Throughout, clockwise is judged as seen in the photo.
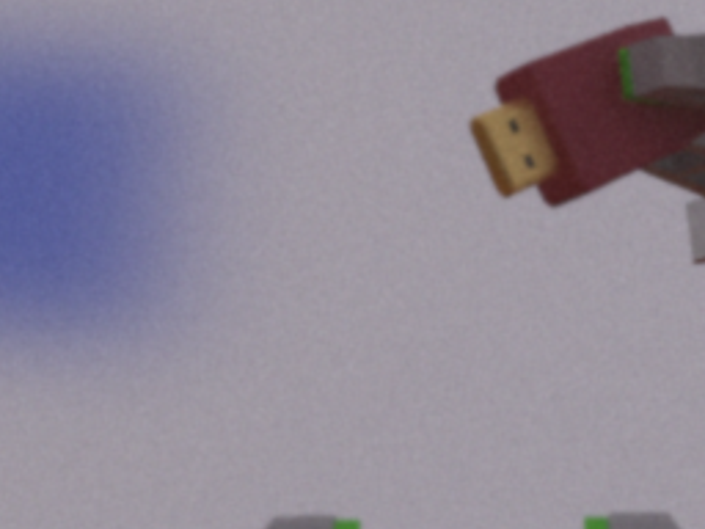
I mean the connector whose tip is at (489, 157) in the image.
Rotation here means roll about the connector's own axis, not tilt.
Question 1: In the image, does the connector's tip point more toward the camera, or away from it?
Toward
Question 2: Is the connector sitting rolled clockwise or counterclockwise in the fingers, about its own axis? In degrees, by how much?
Counterclockwise, 4°
